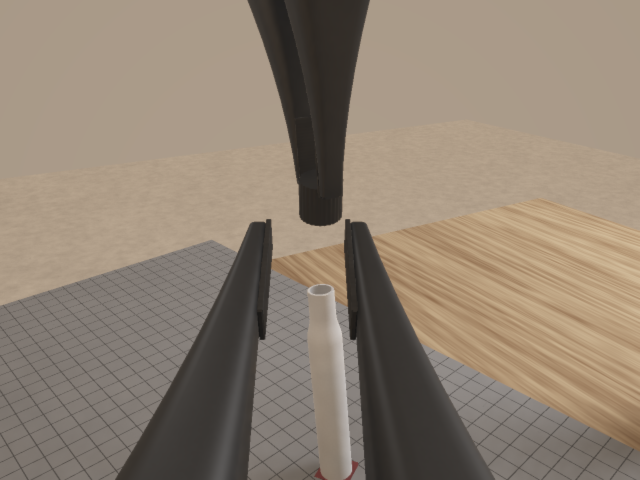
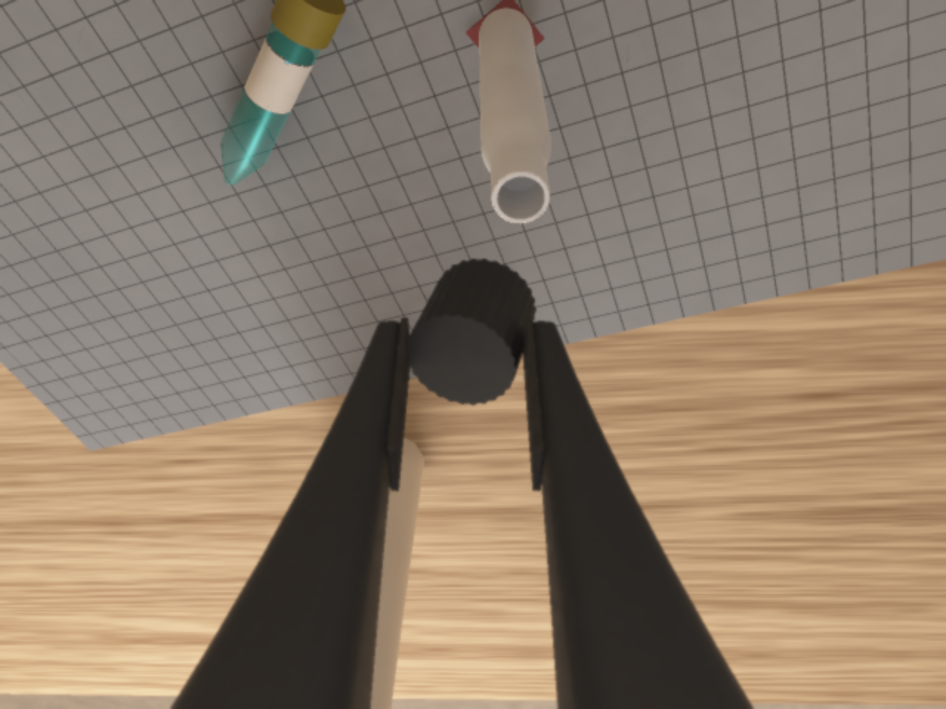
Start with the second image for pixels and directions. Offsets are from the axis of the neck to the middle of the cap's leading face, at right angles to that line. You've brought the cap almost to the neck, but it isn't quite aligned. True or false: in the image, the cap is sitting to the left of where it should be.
True

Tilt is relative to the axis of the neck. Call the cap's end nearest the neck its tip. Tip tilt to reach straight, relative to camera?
2° toward the camera.

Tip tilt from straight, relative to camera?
2° away from the camera.

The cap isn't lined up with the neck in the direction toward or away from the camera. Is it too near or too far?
Too near

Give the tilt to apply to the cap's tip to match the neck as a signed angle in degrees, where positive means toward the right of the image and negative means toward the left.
-14°
